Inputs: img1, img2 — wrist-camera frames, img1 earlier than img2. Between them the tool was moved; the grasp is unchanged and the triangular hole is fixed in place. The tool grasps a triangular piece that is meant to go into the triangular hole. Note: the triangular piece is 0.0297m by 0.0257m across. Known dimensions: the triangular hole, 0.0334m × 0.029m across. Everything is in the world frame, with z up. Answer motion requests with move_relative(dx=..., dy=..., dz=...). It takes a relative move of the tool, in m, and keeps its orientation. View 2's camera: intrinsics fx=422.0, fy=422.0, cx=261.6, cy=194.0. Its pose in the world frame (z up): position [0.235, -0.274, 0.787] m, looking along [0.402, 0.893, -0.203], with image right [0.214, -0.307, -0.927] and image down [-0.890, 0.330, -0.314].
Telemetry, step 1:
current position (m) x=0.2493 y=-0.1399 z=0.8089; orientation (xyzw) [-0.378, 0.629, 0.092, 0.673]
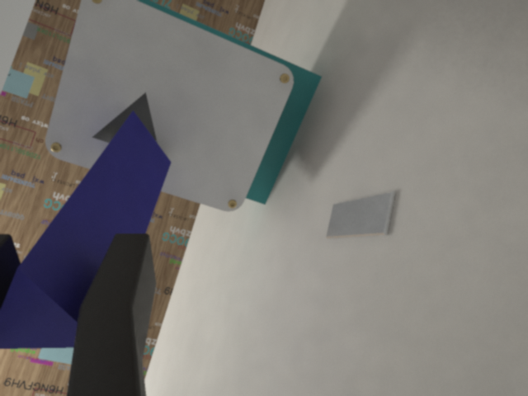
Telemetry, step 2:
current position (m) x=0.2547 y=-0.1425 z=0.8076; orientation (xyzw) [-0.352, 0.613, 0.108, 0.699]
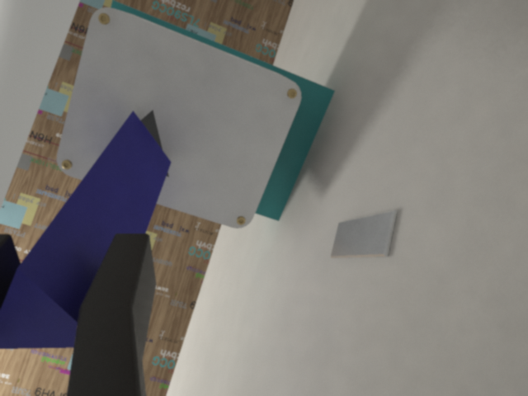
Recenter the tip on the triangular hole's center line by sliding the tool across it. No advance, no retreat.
move_relative(dx=-0.0009, dy=0.0008, dz=-0.0015)
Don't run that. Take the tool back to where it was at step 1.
move_relative(dx=-0.0054, dy=0.0026, dz=0.0013)
